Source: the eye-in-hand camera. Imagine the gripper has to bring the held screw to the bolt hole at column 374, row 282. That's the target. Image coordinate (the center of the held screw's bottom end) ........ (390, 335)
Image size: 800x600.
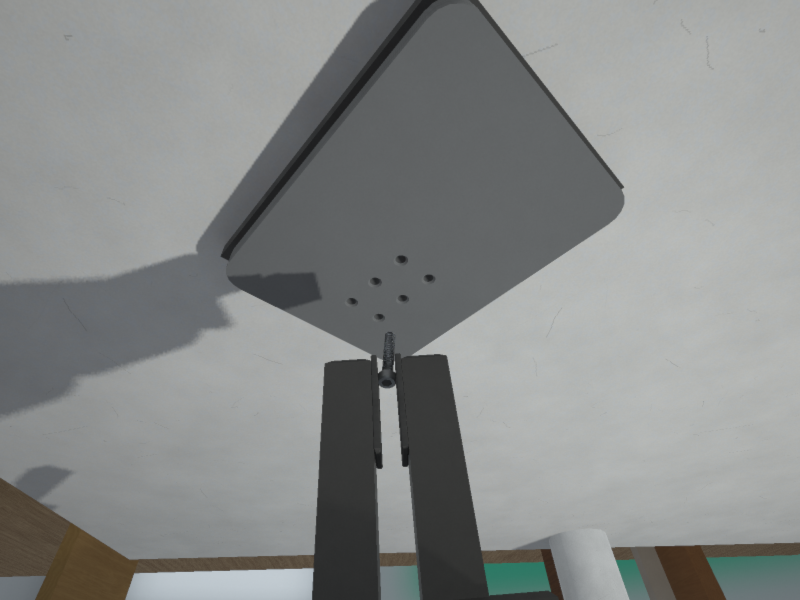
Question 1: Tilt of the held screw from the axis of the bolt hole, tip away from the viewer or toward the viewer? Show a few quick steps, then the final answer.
If it were straight, the held screw would be seen about 51° from end-on
It's seen about 42° from end-on
Its back end leans 51 - 42 = 9° toward the viewer, so its tip points away from the viewer
So: Away

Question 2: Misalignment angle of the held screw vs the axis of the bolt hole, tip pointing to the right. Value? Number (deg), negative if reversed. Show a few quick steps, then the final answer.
Tip at (390, 335)
10 mm back along its center line: (388, 360)
If it were straight, that would be at (391, 364)
The difference has a component of 3.0 px to the left
At about 3.84 px/mm, that's 3.0 / 3.84 = 0.8 mm
Its back end leans asin(0.8 / 10) = 5° that way, so its tip points to the right
So: +5

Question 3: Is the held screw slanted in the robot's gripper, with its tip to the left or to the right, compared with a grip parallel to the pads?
Right

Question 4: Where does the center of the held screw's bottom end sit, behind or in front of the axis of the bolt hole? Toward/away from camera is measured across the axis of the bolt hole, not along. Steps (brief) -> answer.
Tip at (390, 335), bolt hole at (374, 282)
Gap along the axis ≈ 27.8 mm
Pushed straight in, it lands at (387, 268)
Its miss has a component of 13.6 px toward the viewer
Scale that way ≈ 2.23 px/mm
Offset = 13.6 / 2.23 = 6.1 mm
So: In front
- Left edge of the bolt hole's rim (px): (369, 282)
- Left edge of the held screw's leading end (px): (384, 334)
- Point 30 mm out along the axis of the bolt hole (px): (375, 355)
